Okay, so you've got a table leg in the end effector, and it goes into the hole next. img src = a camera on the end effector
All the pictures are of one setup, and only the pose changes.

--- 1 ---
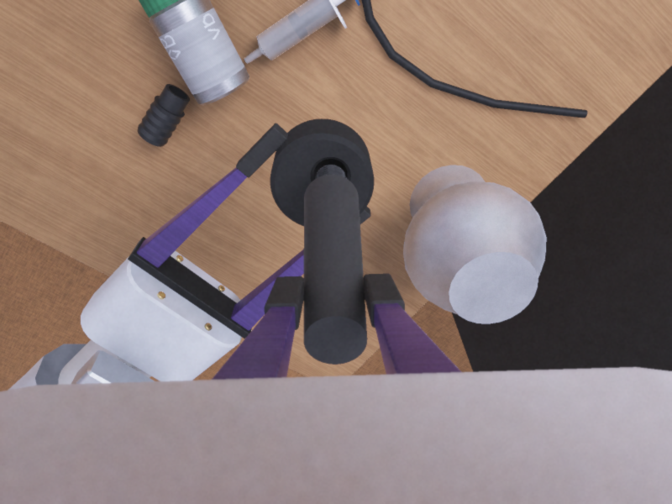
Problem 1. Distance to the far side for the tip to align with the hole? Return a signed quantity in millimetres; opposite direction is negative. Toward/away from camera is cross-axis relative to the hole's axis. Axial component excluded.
0

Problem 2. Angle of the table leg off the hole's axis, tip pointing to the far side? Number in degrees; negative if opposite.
0

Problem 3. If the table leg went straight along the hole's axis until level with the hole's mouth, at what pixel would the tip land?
(330, 176)

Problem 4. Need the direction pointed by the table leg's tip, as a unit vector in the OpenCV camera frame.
[-0.02, -0.53, 0.85]

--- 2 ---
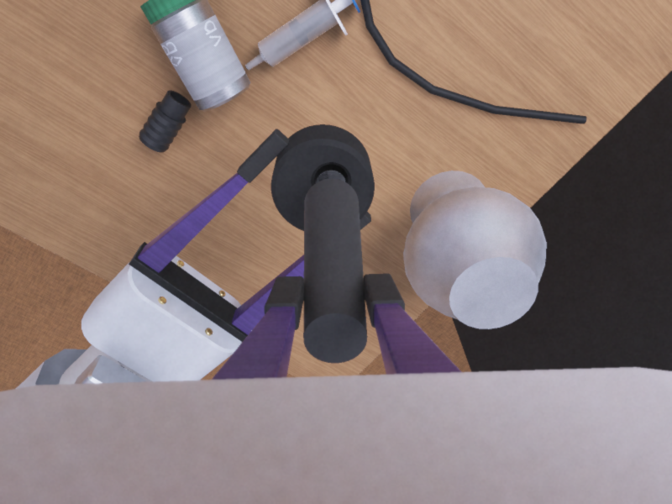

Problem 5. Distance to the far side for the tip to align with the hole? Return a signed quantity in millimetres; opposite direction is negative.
0

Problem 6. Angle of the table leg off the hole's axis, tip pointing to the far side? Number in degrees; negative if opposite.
1

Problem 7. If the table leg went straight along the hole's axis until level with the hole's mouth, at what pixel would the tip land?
(330, 181)

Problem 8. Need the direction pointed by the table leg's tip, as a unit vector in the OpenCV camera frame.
[-0.01, -0.50, 0.87]

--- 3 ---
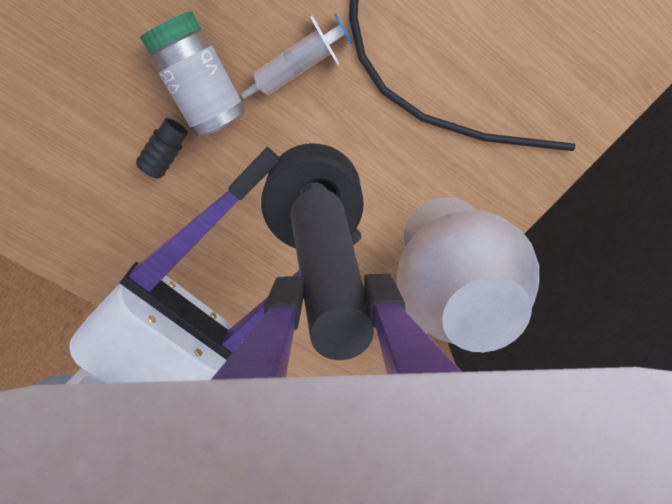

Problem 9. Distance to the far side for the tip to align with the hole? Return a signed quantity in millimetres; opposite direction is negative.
1

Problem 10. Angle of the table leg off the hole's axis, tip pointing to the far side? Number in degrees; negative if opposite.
1

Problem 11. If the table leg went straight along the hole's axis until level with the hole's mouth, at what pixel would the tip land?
(314, 195)

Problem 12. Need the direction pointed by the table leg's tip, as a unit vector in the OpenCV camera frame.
[-0.10, -0.44, 0.89]

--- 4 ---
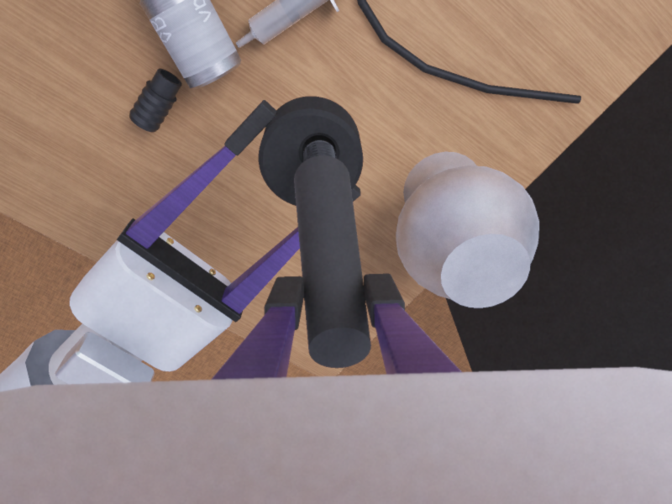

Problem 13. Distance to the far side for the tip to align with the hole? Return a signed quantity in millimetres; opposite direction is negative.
3

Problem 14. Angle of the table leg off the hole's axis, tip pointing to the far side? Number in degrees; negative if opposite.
-8

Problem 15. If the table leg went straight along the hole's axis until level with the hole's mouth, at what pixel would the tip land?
(319, 148)

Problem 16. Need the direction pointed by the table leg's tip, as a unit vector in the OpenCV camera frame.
[-0.07, -0.64, 0.77]
